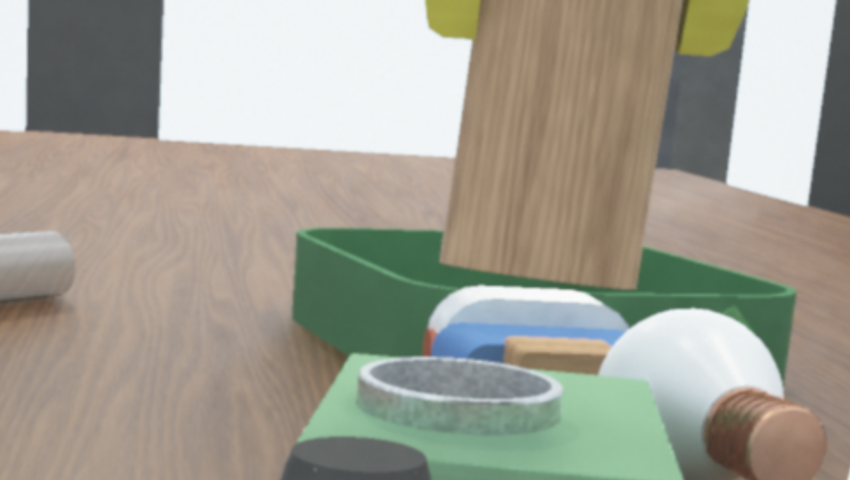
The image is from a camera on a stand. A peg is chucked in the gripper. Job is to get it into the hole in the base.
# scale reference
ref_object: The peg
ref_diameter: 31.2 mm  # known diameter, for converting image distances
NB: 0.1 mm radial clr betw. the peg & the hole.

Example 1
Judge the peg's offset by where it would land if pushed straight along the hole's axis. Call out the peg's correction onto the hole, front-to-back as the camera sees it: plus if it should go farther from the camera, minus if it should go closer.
+13.1 mm

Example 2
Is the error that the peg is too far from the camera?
No

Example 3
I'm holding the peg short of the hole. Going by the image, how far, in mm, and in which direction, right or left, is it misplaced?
10.9 mm, right

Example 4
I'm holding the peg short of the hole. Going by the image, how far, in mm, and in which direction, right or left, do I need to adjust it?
10.9 mm, left

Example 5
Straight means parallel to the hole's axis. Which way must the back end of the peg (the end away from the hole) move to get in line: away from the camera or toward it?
Toward it

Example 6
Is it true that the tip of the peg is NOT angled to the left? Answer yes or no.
no

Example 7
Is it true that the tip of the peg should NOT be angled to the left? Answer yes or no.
yes
